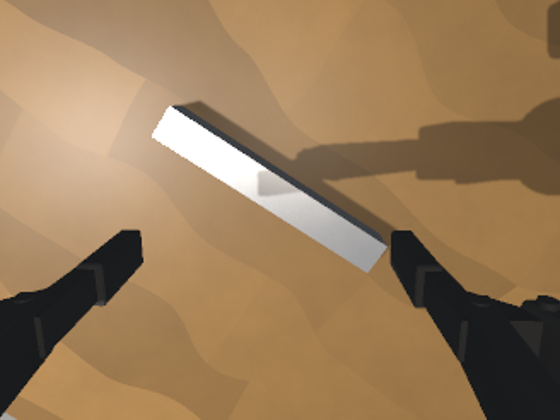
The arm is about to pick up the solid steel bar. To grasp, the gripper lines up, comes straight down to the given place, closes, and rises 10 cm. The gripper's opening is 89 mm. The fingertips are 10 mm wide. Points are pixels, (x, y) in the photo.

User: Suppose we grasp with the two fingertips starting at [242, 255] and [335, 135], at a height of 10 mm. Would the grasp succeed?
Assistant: Yes.
